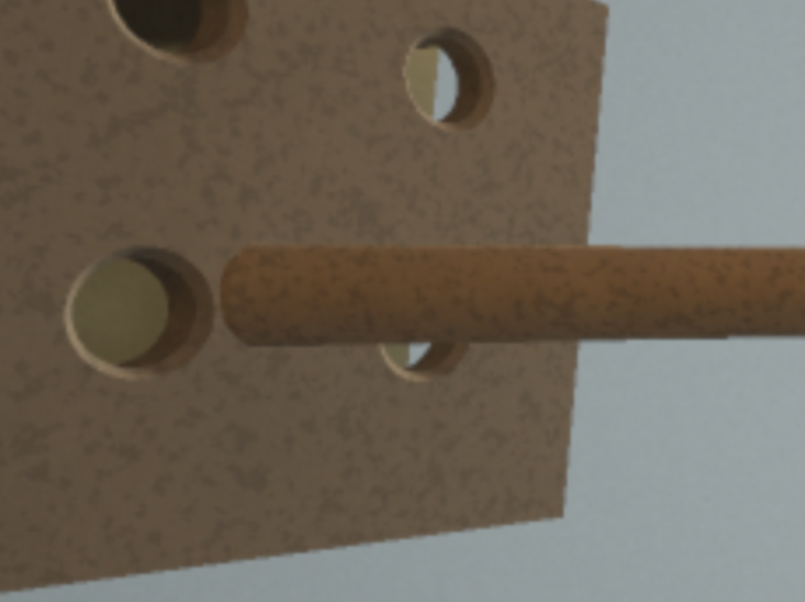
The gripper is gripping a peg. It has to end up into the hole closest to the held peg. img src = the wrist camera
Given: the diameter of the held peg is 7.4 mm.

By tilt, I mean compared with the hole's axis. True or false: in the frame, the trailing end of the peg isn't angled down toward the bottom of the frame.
True
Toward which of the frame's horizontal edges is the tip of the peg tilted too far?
Toward the bottom edge
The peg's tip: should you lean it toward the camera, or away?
away
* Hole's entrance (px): [144, 312]
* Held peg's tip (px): [236, 295]
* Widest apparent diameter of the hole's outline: 124 px
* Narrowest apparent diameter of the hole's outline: 109 px
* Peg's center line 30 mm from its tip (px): [679, 292]
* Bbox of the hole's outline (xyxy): [79, 257, 203, 367]
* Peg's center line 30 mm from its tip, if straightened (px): [563, 311]
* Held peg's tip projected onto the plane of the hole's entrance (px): [144, 290]
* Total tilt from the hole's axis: 36.4°
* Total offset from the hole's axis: 2 mm
